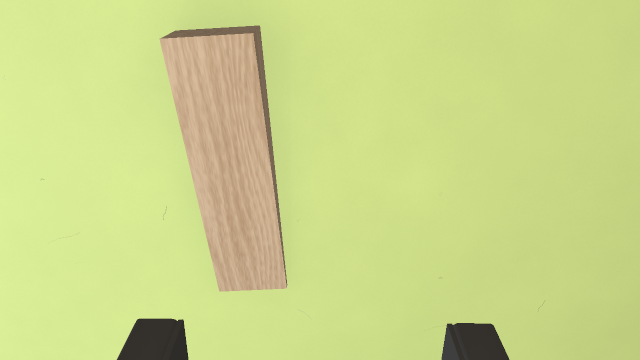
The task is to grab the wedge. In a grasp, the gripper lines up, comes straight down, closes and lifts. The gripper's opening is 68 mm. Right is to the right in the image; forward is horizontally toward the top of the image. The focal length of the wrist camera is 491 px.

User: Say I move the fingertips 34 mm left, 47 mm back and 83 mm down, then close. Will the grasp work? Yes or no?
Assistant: No
